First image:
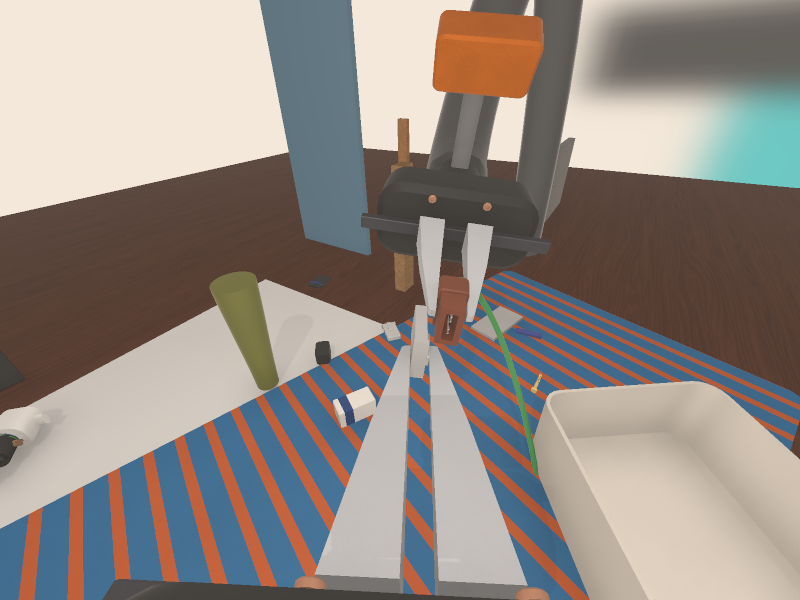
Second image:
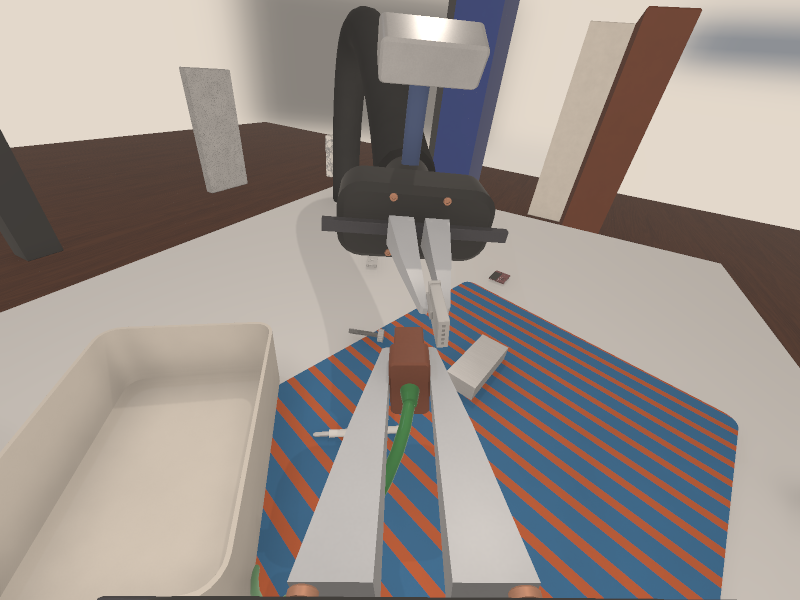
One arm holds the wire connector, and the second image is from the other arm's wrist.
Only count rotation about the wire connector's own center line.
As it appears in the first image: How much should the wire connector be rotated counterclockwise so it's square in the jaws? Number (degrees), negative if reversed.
8
